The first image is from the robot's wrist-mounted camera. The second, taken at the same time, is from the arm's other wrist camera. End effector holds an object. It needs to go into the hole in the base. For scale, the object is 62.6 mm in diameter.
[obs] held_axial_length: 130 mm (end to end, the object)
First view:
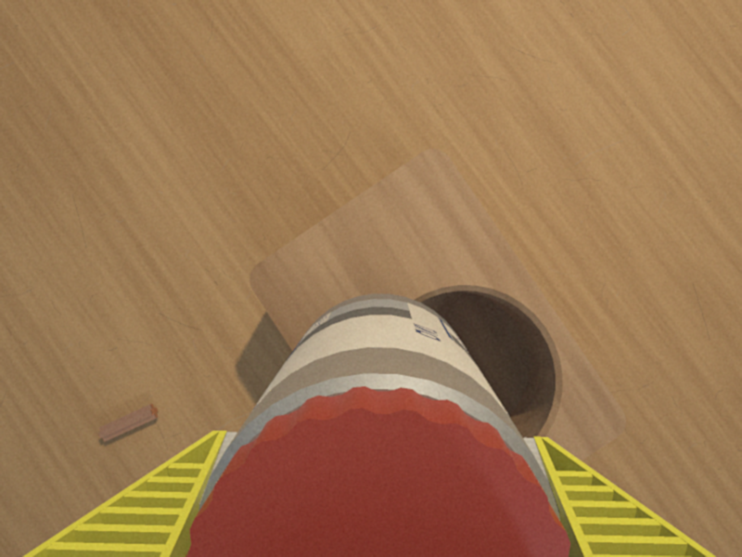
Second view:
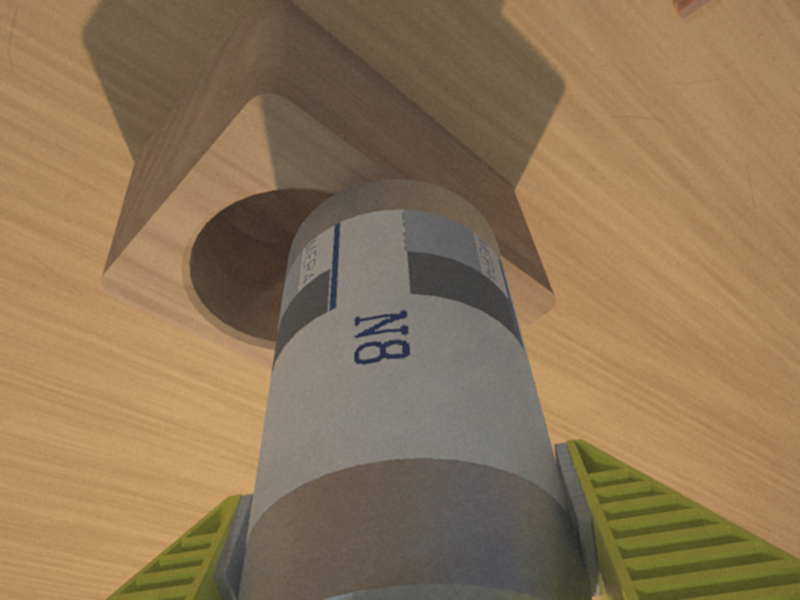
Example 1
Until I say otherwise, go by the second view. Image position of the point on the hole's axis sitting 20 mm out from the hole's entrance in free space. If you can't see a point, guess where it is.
x=297, y=326
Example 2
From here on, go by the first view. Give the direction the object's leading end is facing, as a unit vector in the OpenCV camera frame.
[0.02, -0.09, 1.00]
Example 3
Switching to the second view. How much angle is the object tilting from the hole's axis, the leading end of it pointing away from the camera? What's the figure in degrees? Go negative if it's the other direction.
6.1
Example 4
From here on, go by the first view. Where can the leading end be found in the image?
x=380, y=381
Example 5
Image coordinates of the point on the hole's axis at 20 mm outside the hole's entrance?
x=470, y=389
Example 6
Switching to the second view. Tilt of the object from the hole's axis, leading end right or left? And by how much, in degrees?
right, 4.0°
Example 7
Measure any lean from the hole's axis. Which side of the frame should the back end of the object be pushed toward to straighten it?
Right
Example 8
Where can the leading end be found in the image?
x=394, y=268
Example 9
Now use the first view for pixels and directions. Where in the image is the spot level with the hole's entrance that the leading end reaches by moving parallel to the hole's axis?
x=381, y=379
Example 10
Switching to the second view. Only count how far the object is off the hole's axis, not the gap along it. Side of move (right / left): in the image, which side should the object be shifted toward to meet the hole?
Left
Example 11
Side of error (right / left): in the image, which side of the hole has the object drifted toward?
Right
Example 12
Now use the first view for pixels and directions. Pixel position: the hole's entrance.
x=465, y=380
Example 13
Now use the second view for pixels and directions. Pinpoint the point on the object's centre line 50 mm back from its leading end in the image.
x=401, y=391
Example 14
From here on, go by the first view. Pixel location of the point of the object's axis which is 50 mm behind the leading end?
x=379, y=427
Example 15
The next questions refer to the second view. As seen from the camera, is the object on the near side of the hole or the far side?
near
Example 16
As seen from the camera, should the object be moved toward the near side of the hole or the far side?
far
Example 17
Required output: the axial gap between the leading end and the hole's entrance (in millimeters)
5.4 mm
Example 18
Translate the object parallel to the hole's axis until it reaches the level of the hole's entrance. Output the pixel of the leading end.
x=392, y=256
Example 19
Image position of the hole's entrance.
x=297, y=278
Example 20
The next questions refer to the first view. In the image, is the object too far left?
Yes
